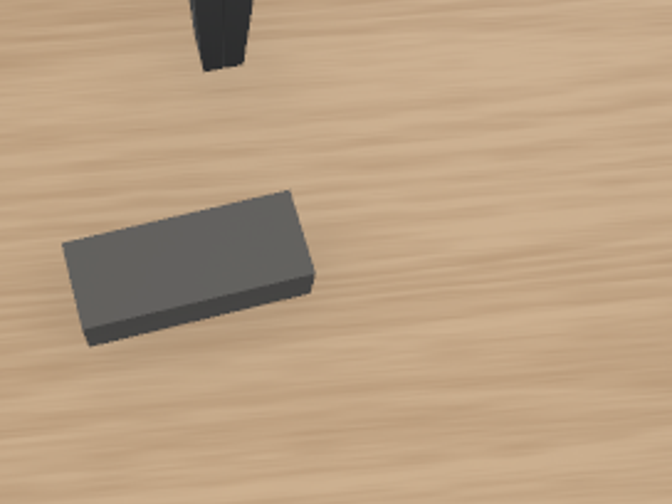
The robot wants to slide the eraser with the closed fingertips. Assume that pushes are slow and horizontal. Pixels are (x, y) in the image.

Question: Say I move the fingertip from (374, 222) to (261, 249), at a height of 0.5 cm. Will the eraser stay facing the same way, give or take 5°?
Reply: Yes
